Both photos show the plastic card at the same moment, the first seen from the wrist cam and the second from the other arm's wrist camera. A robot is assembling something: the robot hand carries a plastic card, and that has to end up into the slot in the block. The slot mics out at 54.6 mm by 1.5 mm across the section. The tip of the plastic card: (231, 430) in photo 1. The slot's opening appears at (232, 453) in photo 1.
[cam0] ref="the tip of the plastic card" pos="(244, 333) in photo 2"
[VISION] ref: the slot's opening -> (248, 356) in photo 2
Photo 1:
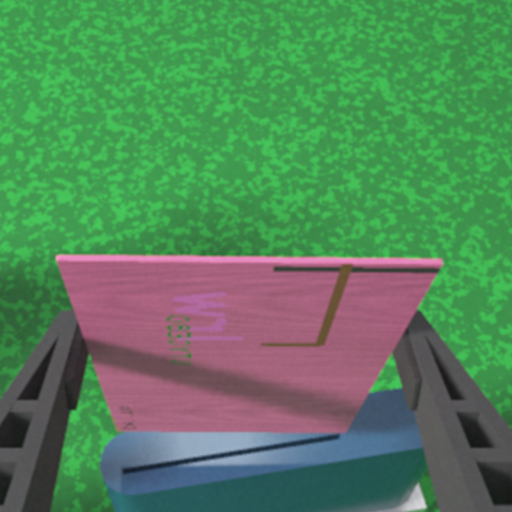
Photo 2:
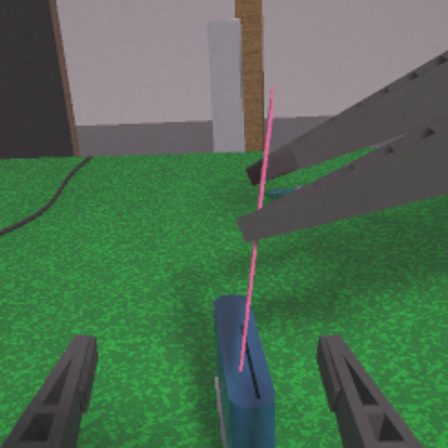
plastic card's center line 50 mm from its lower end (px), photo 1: (240, 353)
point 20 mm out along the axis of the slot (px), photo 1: (233, 419)
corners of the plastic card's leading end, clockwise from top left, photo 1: (123, 428), (339, 429), (339, 433), (122, 431)
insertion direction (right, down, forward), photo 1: [0.01, 0.57, 0.82]
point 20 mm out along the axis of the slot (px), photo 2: (247, 311)
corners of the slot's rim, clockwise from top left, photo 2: (239, 324), (242, 323), (260, 396), (256, 397)
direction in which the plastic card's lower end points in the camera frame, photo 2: [-0.06, 0.89, 0.45]
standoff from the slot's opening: 10.6 mm
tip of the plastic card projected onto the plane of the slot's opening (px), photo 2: (245, 357)
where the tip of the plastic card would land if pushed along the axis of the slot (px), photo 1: (231, 448)
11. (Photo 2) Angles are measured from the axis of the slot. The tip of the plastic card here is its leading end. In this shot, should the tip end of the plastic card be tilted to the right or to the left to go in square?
It should be tilted to the right.
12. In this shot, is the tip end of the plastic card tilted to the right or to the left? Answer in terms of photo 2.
It's tilted to the left.
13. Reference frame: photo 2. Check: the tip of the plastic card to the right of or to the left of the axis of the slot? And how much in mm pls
left, 1.5 mm
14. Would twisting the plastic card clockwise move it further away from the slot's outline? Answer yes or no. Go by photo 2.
Yes
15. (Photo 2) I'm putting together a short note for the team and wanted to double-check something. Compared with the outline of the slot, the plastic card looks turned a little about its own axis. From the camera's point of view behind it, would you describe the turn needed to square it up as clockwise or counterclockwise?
Counterclockwise
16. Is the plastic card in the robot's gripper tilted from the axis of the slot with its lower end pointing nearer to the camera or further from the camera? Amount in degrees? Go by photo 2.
nearer, 1°
